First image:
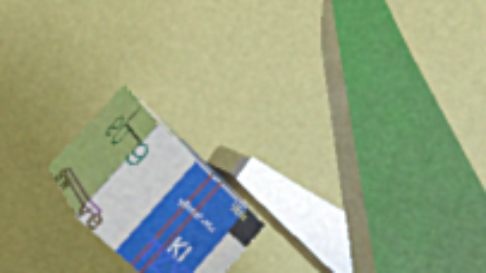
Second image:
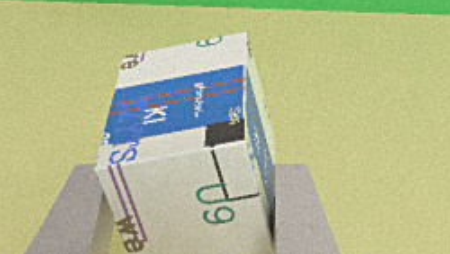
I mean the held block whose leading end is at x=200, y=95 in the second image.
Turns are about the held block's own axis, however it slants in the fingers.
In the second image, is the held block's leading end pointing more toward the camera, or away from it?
Away
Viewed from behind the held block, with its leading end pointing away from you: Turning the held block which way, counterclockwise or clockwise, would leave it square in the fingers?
Clockwise
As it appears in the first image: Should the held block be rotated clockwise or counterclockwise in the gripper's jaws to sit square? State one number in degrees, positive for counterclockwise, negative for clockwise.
+13
